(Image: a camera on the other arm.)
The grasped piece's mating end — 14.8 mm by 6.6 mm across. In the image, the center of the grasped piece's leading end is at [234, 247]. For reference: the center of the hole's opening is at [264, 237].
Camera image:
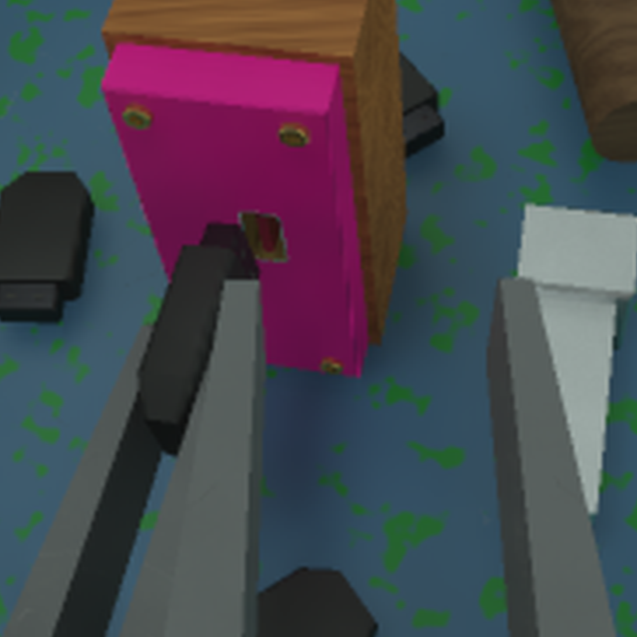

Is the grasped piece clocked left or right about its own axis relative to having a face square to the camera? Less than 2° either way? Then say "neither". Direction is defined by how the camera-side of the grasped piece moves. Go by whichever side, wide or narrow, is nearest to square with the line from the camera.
Left

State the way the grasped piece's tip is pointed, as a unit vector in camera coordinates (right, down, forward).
[0.23, -0.77, 0.60]

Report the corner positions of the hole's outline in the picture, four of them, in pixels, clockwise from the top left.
[239, 211], [278, 216], [287, 262], [250, 257]

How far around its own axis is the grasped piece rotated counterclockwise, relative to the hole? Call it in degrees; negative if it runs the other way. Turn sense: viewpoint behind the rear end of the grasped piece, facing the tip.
7

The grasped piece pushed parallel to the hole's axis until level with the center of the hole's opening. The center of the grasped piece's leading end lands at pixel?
[242, 220]

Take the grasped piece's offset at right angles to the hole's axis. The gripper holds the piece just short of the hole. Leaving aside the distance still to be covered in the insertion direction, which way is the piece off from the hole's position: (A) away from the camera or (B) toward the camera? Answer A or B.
B

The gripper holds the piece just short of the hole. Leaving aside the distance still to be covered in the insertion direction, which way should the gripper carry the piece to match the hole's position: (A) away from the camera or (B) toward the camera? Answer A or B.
A

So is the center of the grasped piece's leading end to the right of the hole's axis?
No

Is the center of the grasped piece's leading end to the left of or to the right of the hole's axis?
Left

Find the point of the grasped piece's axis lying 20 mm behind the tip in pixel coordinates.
[201, 347]

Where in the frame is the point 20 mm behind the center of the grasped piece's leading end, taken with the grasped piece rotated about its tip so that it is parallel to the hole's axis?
[205, 350]

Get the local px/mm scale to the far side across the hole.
2.9

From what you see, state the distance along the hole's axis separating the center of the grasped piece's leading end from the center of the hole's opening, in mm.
5.6 mm

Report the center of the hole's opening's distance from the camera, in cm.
22.4 cm

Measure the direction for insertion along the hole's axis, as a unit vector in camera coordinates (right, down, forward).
[0.20, -0.79, 0.58]
